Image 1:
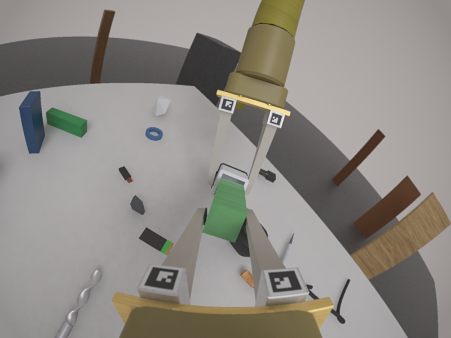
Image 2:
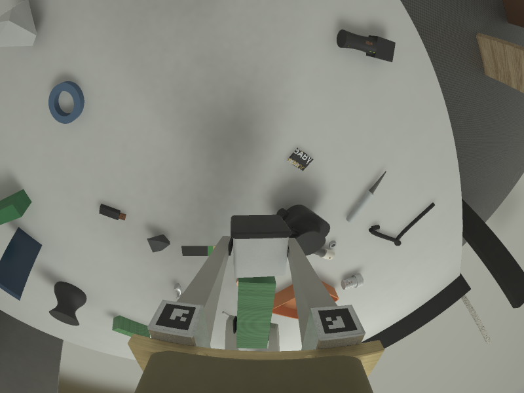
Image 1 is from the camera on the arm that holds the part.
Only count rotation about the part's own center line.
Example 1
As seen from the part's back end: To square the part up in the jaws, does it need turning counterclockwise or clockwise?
counterclockwise
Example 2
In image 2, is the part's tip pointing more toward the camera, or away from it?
toward
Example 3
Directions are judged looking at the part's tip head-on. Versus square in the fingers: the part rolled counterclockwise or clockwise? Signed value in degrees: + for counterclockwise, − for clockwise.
17
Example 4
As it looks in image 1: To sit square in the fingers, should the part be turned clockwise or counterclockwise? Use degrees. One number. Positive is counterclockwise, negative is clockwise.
17
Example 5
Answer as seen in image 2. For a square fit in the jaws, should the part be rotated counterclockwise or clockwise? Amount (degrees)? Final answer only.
clockwise, 17°
